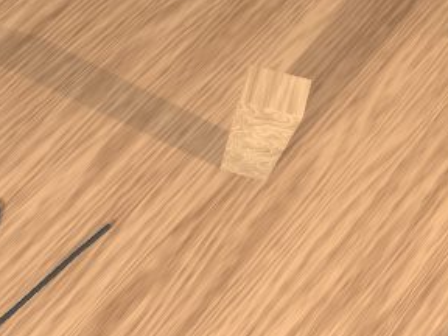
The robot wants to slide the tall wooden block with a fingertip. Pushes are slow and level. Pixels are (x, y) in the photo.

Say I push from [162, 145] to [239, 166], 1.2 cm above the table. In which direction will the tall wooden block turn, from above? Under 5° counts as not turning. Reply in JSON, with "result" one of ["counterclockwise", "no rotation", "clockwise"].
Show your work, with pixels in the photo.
In the photo, it goes mostly right.
The center of mass is at [258, 131]. Projected to the push's height, it's at [248, 155].
The push's line passes below the center of mass.
Pushing right, below the center of mass, turns it counterclockwise.
Answer: {"result": "counterclockwise"}
